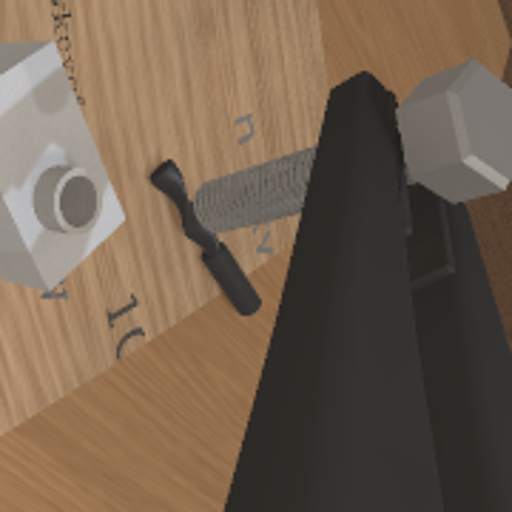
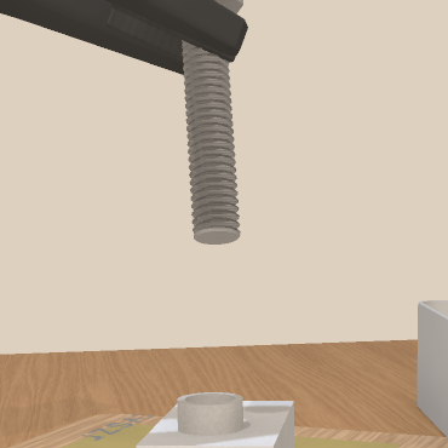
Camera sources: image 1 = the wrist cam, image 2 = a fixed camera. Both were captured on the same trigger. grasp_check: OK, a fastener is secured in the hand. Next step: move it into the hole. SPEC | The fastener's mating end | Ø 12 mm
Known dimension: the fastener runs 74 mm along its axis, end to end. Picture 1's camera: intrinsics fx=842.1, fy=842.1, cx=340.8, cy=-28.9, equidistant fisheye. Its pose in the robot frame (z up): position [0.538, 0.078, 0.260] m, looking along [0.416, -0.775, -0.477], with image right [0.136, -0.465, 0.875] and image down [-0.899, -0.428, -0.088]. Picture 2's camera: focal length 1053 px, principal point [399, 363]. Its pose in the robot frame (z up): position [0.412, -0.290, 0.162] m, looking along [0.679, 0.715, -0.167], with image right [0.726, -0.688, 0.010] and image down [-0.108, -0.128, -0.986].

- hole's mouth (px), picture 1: [78, 201]
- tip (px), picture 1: [214, 206]
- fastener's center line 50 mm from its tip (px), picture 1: [383, 157]
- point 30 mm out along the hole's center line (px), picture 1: [171, 212]
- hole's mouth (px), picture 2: [210, 398]
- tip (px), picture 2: [216, 238]
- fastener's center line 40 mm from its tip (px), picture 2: [207, 89]
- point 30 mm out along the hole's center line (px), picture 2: [207, 281]
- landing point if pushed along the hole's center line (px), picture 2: [220, 398]
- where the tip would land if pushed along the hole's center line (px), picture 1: [83, 193]
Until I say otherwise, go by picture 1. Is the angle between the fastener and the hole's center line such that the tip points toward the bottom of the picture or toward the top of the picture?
down
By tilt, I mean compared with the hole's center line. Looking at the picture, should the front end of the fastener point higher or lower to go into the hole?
higher
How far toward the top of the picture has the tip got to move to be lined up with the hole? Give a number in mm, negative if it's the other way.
-2.1
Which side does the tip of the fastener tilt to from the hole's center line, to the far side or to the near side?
far side
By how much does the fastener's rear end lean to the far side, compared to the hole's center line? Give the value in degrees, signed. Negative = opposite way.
-17
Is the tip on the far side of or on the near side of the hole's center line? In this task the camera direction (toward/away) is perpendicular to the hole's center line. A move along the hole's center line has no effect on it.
far side
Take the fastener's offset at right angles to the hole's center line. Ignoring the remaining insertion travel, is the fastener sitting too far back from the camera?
Yes.
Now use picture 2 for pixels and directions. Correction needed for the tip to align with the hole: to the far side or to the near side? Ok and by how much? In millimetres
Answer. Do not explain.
near side, 0.4 mm
